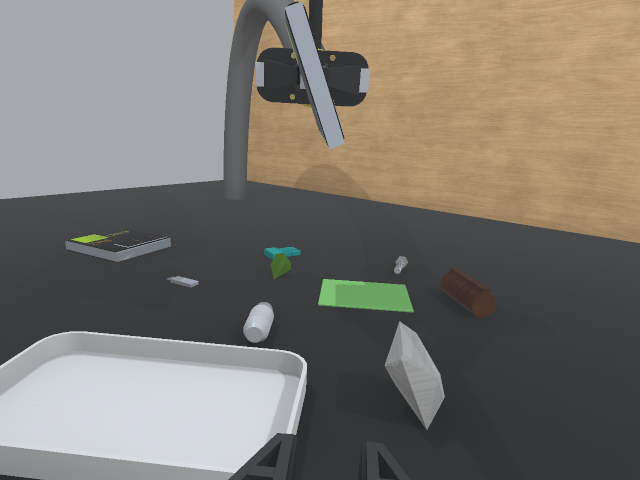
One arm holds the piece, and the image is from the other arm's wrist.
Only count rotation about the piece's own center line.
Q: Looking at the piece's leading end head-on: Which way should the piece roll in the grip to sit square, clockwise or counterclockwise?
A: clockwise
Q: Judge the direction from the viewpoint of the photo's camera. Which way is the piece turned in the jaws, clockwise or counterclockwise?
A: counterclockwise
